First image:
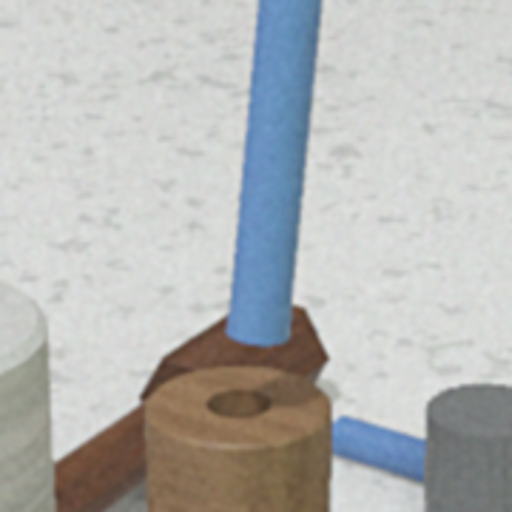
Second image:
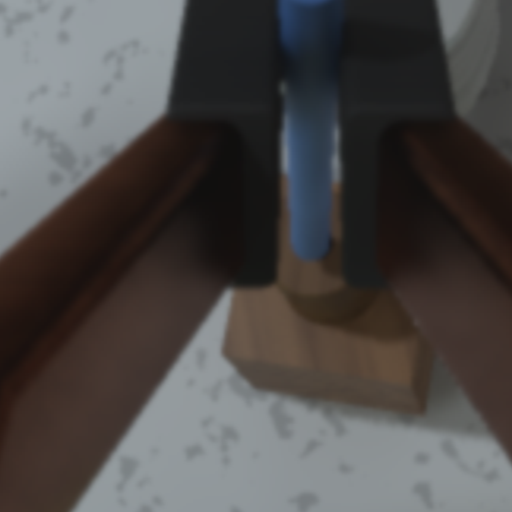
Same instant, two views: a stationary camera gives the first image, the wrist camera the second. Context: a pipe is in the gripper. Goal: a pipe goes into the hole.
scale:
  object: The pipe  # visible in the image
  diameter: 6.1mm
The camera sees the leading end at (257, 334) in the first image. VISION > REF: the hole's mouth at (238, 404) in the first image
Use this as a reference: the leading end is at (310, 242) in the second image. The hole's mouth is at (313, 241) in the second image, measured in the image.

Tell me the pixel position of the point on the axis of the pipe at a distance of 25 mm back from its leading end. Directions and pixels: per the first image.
(282, 83)
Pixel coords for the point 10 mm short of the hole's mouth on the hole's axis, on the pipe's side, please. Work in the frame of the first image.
(238, 310)
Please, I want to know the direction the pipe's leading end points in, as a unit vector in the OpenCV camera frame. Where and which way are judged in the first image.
[-0.09, 0.94, 0.34]
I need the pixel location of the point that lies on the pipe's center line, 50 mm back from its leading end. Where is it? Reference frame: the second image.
(310, 174)
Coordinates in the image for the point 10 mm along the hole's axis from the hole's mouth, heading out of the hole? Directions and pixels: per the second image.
(306, 227)
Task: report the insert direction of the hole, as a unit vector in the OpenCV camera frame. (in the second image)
[0.11, 0.34, 0.93]
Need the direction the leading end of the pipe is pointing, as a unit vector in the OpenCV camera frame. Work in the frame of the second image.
[-0.02, 0.30, 0.95]
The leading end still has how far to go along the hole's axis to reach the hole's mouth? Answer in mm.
7.7 mm
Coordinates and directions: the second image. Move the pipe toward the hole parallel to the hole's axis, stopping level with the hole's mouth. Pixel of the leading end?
(316, 252)
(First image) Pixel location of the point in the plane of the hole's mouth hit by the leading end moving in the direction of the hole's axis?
(258, 406)
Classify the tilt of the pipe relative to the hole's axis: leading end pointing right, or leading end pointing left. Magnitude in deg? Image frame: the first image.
Left, 5 degrees
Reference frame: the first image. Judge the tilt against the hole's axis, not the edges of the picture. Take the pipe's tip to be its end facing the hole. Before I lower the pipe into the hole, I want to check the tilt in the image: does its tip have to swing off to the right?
Yes
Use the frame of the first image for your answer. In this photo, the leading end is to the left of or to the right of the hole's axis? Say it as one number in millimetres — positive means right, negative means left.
1.9
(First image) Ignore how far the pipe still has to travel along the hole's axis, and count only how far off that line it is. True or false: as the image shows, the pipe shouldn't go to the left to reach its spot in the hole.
False
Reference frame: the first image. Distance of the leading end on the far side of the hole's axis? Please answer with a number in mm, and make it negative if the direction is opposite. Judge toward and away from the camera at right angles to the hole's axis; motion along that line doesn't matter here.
-0.5
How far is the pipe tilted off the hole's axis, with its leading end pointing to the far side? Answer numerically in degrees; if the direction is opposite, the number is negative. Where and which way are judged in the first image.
-5
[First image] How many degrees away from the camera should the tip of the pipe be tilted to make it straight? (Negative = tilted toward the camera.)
5°
